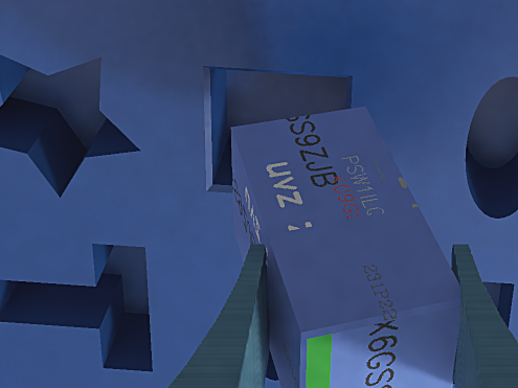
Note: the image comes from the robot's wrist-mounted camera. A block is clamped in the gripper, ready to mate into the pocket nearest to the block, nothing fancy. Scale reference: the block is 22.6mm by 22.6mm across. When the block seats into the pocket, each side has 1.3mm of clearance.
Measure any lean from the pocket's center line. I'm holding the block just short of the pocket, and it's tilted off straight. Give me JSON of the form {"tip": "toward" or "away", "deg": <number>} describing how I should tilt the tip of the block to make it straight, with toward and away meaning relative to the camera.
{"tip": "away", "deg": 4}
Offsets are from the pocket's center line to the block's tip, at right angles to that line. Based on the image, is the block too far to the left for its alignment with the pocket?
No
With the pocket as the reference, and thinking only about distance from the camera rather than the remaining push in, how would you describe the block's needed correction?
Further from the camera
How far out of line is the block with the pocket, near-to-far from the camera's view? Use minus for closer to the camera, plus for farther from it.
-6 mm
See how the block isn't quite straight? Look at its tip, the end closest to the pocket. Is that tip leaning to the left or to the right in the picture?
Left
